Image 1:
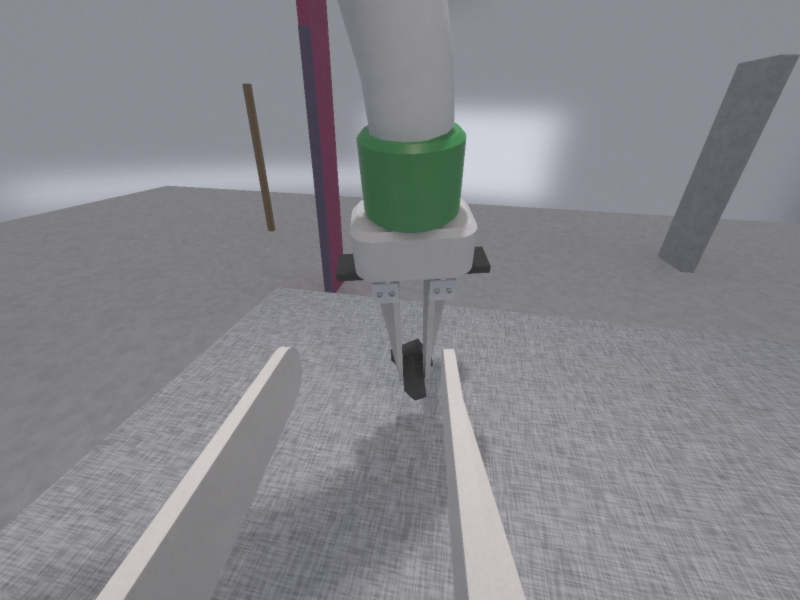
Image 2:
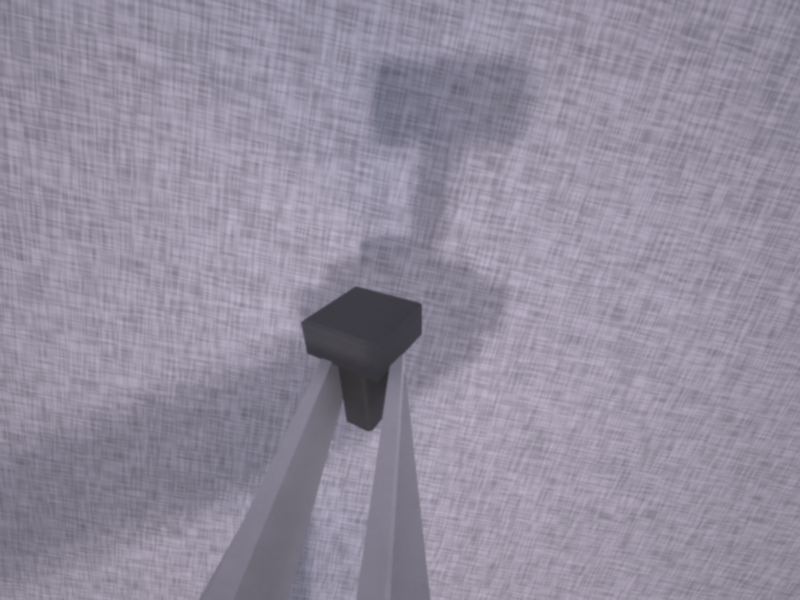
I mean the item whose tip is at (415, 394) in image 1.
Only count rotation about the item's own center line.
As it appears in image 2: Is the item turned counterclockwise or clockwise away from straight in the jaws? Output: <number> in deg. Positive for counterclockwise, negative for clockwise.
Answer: -27

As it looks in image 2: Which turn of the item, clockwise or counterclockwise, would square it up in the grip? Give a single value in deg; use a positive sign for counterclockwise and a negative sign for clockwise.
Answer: 27

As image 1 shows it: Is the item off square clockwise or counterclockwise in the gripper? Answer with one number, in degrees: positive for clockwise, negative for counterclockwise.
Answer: -27

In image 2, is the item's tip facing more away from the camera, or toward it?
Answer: away

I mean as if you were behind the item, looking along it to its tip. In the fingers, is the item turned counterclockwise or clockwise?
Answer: clockwise
